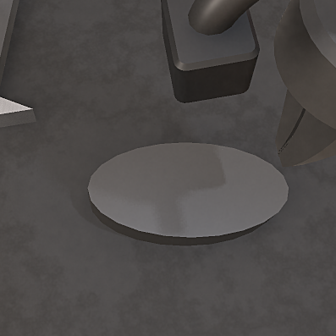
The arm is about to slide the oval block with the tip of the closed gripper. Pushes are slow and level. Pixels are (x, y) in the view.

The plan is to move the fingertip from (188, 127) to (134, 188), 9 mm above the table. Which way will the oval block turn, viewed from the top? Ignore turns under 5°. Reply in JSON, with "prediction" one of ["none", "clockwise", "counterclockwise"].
{"prediction": "counterclockwise"}
